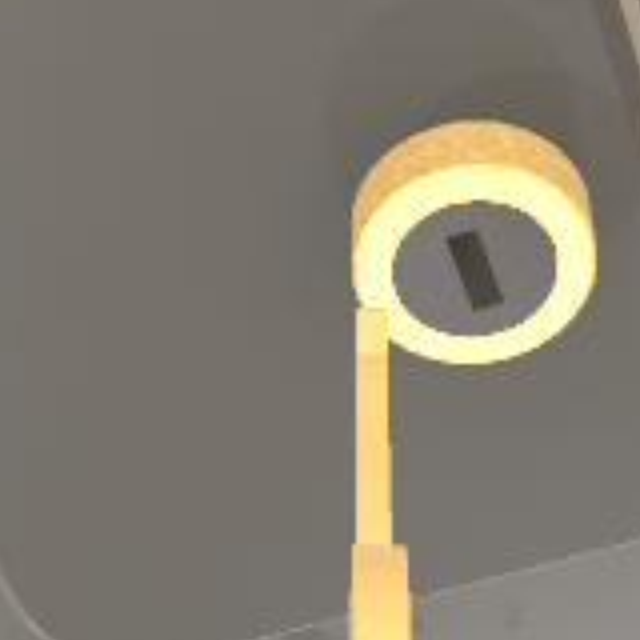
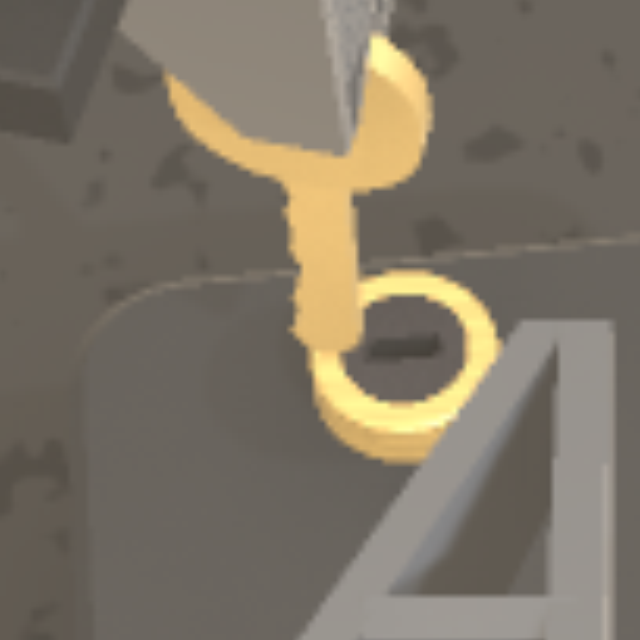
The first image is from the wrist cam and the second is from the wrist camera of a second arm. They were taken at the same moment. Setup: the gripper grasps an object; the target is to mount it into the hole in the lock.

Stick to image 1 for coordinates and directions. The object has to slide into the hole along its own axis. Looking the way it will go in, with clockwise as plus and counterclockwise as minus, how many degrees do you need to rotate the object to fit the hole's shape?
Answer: -20°
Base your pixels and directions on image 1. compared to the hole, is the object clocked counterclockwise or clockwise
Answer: clockwise
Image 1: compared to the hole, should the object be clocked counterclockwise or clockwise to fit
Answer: counterclockwise
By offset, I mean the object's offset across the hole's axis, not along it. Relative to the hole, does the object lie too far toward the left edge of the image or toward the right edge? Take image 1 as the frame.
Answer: It lies too far toward the left edge.
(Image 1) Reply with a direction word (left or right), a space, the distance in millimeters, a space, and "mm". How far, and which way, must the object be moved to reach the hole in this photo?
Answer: right 8 mm
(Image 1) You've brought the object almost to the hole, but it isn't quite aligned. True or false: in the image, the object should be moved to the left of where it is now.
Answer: False
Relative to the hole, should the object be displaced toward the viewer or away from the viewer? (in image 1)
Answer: Away from the viewer
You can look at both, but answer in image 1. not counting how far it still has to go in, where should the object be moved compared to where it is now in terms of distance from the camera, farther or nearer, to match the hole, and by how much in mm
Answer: farther, 6 mm
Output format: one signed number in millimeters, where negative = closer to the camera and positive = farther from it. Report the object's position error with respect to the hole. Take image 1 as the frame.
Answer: -6
